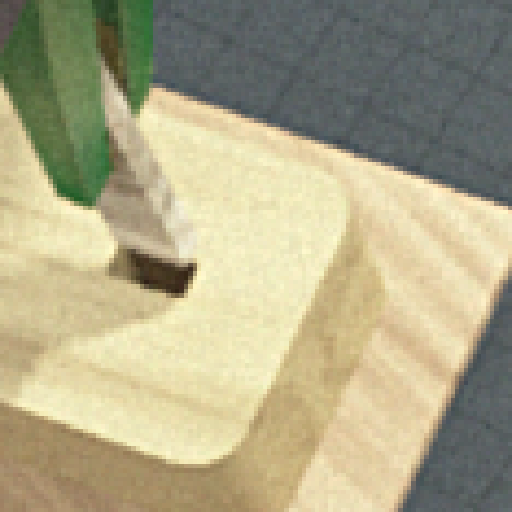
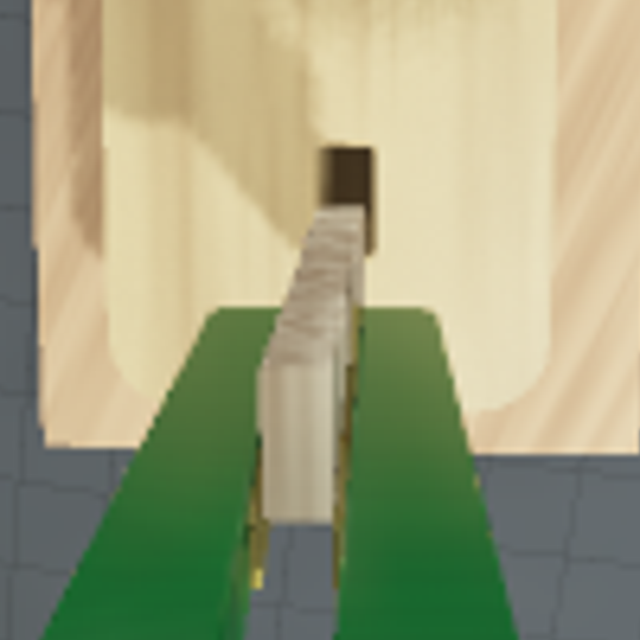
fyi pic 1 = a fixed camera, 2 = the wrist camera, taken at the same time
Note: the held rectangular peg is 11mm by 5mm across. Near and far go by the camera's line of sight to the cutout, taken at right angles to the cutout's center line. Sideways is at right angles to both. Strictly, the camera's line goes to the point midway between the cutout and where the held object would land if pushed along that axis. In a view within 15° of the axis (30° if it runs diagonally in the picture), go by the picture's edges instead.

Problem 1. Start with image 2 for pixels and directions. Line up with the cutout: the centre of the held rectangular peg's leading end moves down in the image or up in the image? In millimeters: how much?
up, 4.0 mm
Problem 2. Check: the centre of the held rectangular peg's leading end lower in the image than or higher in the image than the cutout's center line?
lower
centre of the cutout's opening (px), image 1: [151, 266]
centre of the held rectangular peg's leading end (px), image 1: [158, 240]
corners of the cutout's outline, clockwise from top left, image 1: [121, 234], [199, 261], [181, 298], [103, 271]
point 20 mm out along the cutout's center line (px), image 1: [115, 205]
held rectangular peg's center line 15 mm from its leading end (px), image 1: [131, 193]
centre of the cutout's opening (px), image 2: [344, 202]
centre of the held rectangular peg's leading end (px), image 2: [341, 260]
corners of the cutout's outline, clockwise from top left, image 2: [316, 145], [373, 146], [372, 257], [316, 256]
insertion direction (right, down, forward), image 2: [0.00, -0.14, 0.99]
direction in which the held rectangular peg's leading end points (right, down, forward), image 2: [0.00, -0.14, 0.99]
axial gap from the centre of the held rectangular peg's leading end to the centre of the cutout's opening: 11.5 mm
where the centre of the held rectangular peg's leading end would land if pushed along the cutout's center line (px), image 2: [346, 238]
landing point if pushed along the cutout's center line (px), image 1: [177, 274]
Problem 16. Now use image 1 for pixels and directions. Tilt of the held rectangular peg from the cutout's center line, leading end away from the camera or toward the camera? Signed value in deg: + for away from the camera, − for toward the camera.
0
